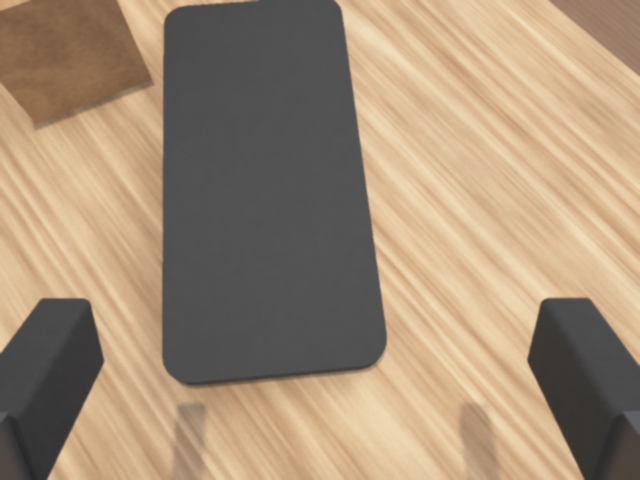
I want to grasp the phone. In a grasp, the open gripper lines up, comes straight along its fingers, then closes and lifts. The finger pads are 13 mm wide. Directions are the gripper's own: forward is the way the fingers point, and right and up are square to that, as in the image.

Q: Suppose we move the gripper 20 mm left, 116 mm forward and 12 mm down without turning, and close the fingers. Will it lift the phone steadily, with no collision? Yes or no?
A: Yes

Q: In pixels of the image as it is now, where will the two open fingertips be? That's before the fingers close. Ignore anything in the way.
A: [155, 165] and [372, 165]

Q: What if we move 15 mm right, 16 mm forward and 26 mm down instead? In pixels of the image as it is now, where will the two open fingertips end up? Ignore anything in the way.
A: [204, 377] and [551, 376]

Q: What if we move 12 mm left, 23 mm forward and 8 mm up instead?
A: [72, 239] and [450, 239]
